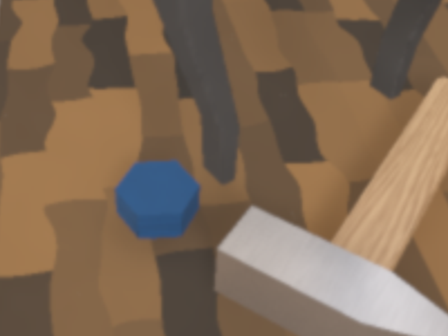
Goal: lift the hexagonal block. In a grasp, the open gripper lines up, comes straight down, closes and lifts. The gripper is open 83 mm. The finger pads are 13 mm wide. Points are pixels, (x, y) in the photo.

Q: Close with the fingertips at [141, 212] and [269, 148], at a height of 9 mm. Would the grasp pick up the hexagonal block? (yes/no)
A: no
